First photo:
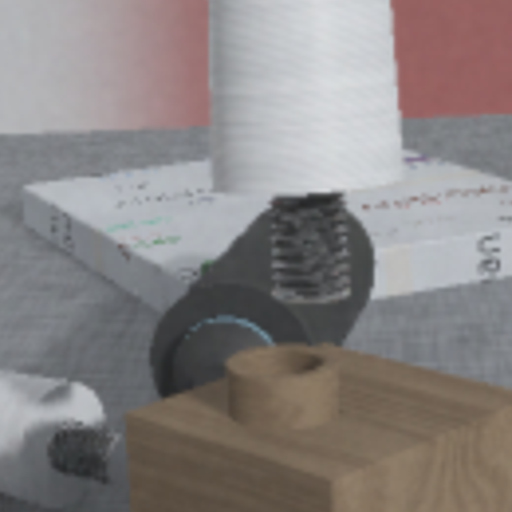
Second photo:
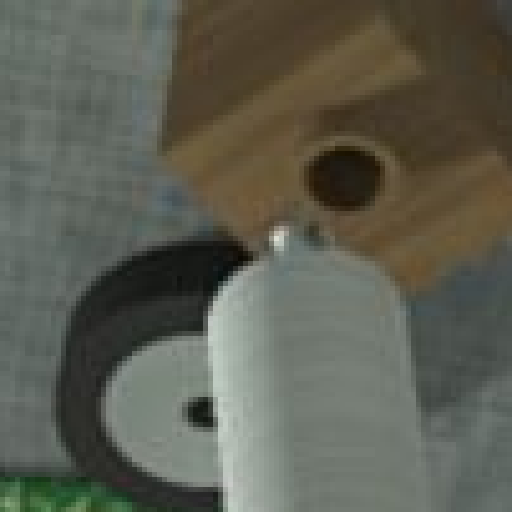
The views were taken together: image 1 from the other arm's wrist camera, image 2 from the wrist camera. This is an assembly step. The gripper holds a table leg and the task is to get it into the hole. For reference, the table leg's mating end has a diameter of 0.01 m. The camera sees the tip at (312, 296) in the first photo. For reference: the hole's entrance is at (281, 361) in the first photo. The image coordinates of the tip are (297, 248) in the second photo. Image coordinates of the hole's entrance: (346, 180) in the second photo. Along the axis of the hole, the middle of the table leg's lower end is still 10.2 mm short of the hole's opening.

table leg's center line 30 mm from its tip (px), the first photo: (300, 53)
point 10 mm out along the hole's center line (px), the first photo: (279, 287)
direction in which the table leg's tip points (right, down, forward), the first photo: [0.08, 0.97, 0.22]
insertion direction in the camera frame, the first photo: [0.07, 0.94, 0.32]
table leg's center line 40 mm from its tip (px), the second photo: (325, 488)
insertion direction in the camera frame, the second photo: [0.01, -0.46, 0.89]
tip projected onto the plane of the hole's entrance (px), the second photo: (299, 198)
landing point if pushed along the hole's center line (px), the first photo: (314, 373)
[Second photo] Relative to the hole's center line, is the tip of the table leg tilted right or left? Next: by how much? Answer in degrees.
left, 6°
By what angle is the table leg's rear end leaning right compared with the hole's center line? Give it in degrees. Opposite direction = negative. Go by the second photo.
+6
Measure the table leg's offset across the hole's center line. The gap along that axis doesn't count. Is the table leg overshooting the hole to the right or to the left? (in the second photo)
left
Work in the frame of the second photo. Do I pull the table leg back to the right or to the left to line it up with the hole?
right
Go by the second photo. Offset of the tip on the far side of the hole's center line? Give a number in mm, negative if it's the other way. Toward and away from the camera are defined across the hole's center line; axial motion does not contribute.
+3.3
